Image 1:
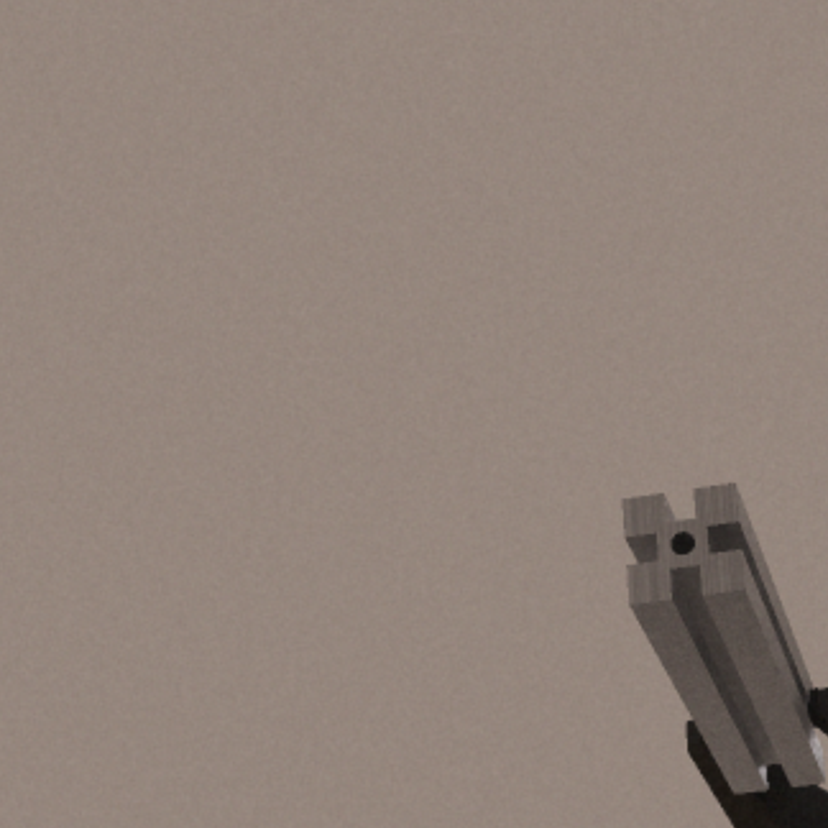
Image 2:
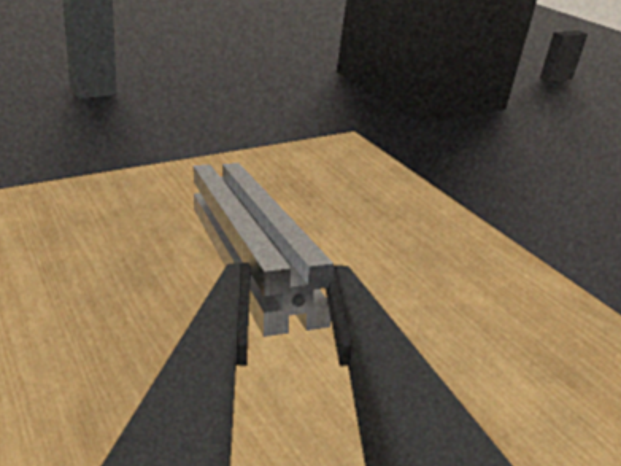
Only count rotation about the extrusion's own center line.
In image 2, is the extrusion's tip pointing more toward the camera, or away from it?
away
